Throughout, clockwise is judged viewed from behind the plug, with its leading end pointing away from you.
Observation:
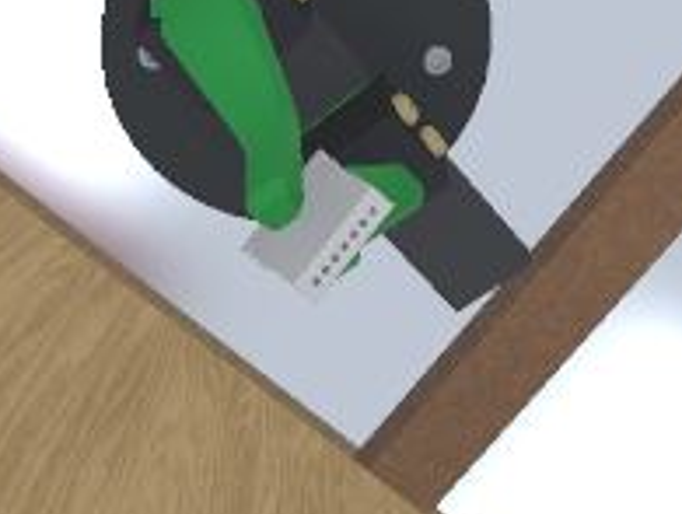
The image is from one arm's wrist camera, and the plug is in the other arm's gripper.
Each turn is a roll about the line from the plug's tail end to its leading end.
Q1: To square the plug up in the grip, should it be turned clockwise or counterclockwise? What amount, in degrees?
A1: Counterclockwise, 5 degrees
